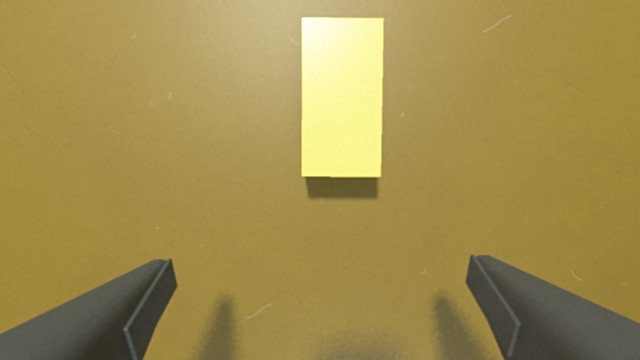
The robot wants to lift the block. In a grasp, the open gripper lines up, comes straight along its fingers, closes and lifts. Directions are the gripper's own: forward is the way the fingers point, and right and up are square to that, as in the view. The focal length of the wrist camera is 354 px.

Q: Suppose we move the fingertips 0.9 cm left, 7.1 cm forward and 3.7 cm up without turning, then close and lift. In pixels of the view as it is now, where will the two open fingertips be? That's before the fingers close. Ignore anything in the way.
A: (198, 107) and (399, 104)

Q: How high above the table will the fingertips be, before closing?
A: 0.5 cm

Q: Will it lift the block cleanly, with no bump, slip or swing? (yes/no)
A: yes

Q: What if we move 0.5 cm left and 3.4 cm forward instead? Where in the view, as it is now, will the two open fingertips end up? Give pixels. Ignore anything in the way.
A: (194, 217) and (422, 214)

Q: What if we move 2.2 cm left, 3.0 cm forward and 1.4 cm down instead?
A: (155, 253) and (380, 250)

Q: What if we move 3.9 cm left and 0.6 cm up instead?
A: (46, 258) and (345, 254)
